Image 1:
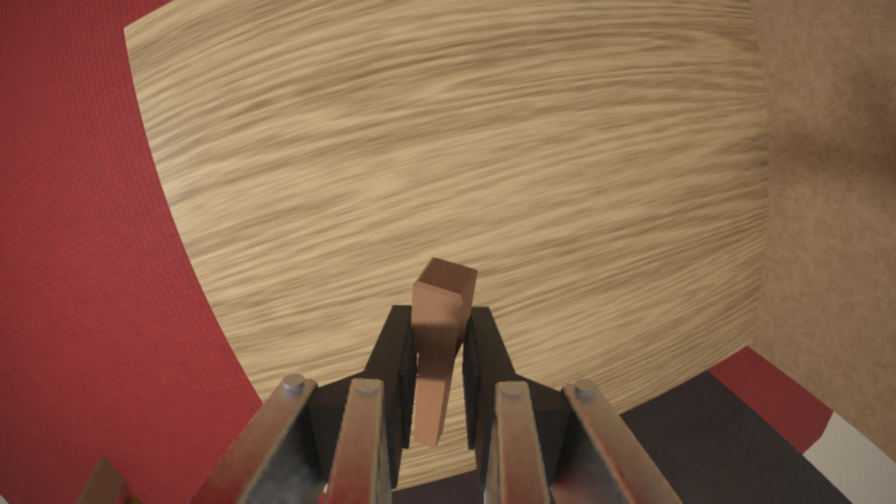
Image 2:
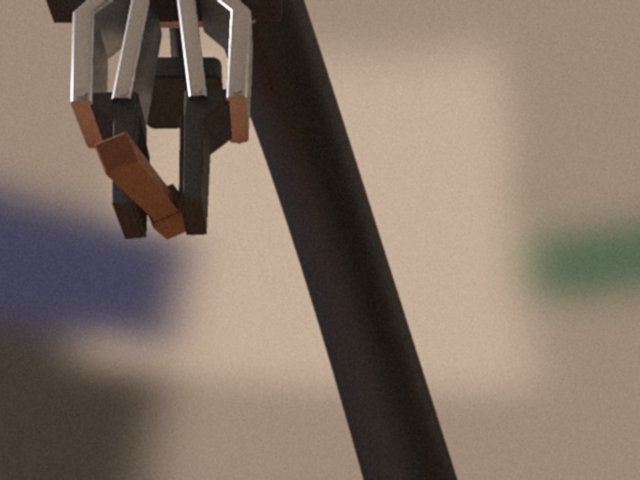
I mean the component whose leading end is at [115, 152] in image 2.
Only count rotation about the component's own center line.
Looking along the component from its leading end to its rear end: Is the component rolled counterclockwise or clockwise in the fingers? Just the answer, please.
counterclockwise
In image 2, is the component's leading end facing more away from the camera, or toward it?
toward
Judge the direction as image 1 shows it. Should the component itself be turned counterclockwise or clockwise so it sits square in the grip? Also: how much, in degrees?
counterclockwise, 20°
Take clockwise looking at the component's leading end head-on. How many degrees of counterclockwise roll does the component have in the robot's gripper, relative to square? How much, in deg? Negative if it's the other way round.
20
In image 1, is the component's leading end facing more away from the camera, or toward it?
away
